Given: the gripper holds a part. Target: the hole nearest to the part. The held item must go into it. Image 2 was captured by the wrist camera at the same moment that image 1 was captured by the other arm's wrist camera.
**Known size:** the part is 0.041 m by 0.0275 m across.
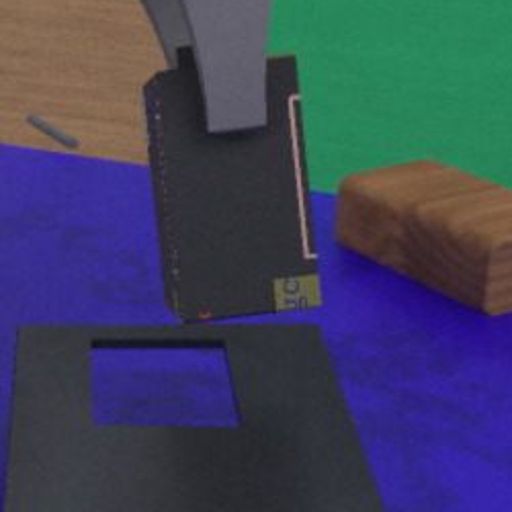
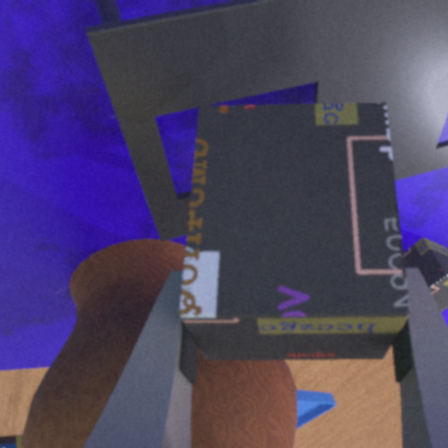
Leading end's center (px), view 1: (238, 308)
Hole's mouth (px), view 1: (161, 379)
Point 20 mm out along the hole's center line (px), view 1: (164, 297)
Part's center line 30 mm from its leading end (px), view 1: (223, 168)
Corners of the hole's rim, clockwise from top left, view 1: (90, 338), (223, 338), (242, 425), (93, 425)
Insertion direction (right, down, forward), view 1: [0.05, 0.90, 0.42]
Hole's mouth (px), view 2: (243, 144)
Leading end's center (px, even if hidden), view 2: (292, 145)
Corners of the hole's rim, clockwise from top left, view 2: (154, 116), (318, 81), (312, 166), (177, 200)
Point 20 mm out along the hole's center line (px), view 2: (264, 193)
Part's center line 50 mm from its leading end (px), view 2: (294, 338)
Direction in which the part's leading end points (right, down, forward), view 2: [0.00, -0.91, 0.41]
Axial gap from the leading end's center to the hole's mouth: 20.6 mm
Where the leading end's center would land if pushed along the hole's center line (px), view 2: (266, 93)
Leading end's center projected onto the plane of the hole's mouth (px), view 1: (233, 395)
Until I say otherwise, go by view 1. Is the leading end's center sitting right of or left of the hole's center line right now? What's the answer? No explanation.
Right
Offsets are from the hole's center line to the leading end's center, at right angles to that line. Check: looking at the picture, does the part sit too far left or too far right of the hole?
Too far right
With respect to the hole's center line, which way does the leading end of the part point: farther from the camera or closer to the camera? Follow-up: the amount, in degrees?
Closer, 18°
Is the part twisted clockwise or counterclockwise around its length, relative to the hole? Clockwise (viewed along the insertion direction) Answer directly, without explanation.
Counterclockwise
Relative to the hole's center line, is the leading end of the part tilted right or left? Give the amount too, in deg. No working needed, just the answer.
Right, 8°
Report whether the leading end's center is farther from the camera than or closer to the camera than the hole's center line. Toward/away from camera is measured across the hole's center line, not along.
Closer
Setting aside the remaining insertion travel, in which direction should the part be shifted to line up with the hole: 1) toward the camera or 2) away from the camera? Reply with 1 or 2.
2
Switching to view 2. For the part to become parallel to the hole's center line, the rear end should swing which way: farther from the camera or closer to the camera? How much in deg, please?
Closer, 1°
